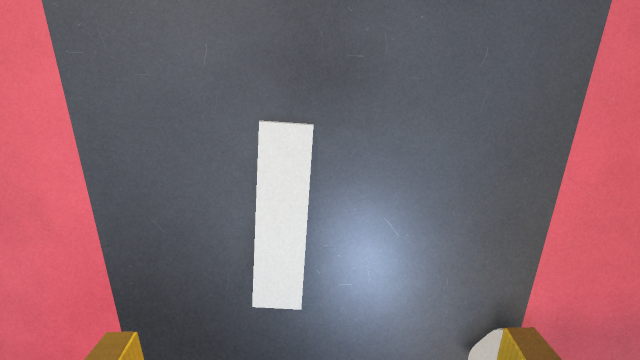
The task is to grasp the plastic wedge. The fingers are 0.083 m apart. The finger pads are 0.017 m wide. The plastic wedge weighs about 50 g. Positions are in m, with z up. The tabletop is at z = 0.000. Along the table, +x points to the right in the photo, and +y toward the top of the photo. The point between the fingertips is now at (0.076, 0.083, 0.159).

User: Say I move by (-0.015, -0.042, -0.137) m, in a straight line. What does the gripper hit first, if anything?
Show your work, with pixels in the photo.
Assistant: Path of the gripper's tip: (321, 357) to (294, 226)
Height above the table: 0.159 m to 0.022 m
Nothing is in the way.
Answer: Nothing

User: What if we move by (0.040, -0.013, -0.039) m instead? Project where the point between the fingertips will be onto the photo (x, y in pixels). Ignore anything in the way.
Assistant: (436, 292)

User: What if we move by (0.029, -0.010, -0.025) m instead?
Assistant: (416, 315)
